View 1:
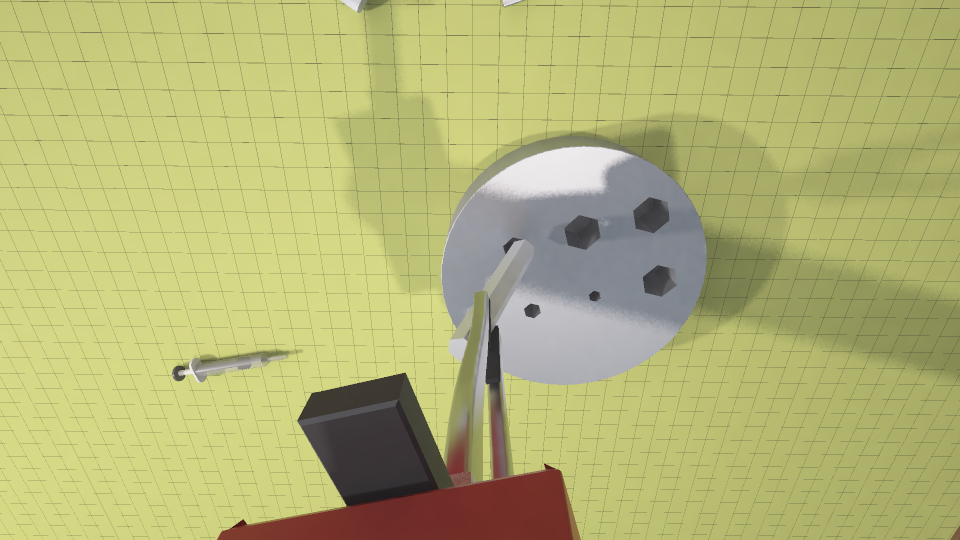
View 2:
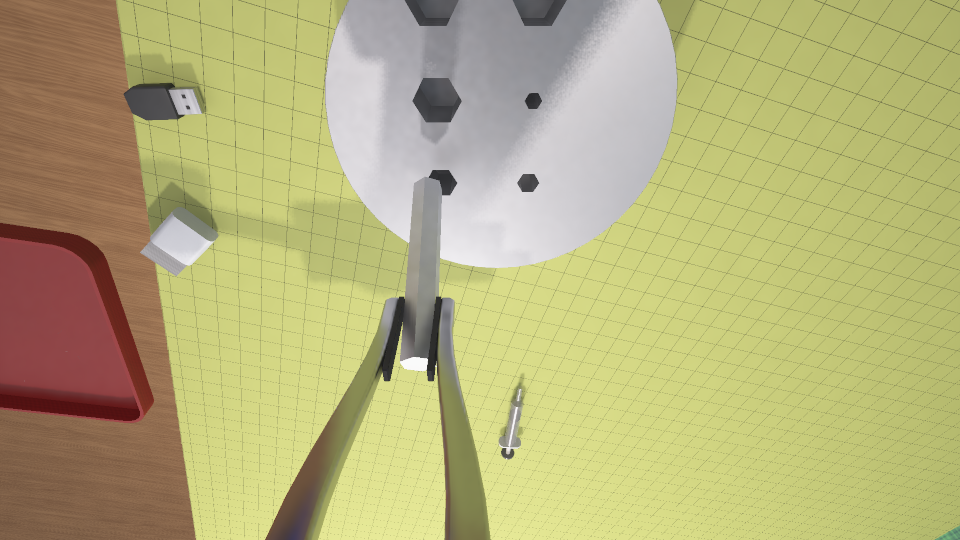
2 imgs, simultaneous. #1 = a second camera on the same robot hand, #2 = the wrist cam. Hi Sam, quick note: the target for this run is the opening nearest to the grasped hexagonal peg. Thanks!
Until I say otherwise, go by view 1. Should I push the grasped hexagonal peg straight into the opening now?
Not yet. Tilt the grasped hexagonal peg's rear end 21 degrees to the right and 3 degrees nearer to the camera, pivoting on its tip. Turn it 23 degrees anticlockwise, as seen from its rear end. Shift the grasped hexagonal peg 4.0 mm to the left and 5.0 mm further from the camera. Then slide it straight in.
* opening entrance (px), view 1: (516, 249)
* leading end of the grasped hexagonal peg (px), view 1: (523, 249)
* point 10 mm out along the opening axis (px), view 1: (517, 256)
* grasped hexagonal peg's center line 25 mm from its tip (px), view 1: (509, 273)
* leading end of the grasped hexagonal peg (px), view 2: (428, 187)
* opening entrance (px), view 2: (441, 183)
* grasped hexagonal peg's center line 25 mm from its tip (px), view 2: (425, 231)
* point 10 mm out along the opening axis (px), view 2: (439, 192)
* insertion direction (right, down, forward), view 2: [0.00, -0.57, 0.82]
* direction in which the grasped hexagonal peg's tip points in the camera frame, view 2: [-0.02, -0.83, 0.56]
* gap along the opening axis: 14.2 mm
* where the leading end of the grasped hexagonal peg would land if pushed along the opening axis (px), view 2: (431, 174)
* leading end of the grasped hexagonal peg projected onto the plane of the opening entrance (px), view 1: (521, 240)
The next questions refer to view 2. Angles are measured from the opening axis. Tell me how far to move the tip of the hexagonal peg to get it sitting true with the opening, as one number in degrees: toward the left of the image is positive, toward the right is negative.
-6°
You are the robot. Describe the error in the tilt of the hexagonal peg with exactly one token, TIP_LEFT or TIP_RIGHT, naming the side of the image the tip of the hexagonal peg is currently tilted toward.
TIP_LEFT
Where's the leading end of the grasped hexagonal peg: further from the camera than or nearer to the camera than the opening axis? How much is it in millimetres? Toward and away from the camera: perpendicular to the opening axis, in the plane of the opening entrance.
3.1 mm nearer
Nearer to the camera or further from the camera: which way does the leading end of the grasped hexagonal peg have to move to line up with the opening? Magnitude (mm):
3.1 mm further
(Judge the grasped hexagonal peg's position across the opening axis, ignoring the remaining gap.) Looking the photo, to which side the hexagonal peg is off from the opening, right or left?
Left
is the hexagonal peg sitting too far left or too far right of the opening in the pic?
too far left
